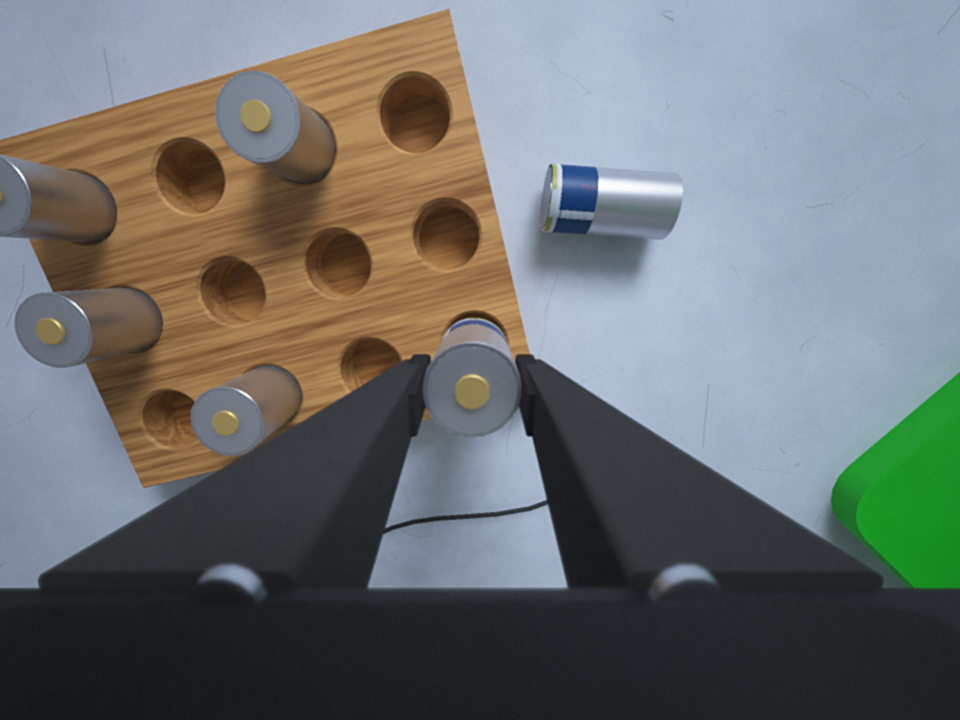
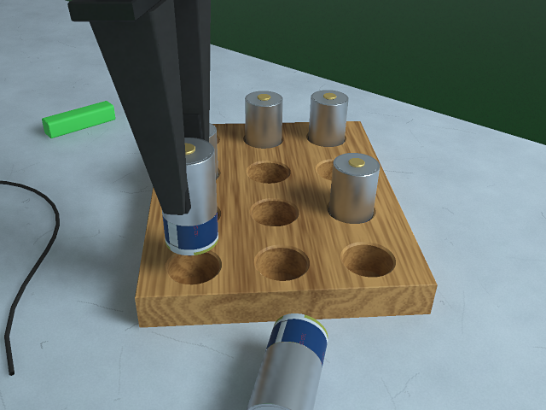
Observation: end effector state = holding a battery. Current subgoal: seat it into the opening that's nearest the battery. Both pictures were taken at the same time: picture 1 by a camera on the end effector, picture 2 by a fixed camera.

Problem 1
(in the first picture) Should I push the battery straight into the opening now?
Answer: Yes. It's lined up and straight, so slide it straight in.
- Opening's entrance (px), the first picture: (474, 344)
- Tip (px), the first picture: (474, 352)
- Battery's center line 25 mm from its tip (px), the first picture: (473, 368)
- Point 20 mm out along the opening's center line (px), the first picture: (474, 354)
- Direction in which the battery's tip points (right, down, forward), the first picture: [0.00, -0.21, 0.98]
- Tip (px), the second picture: (192, 239)
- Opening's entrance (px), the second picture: (193, 265)
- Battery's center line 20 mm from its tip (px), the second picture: (189, 206)
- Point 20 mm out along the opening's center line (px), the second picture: (191, 234)
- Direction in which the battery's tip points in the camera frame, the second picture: [-0.02, 0.83, 0.56]
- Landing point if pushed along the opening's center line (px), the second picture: (193, 265)
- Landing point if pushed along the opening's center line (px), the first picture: (474, 344)
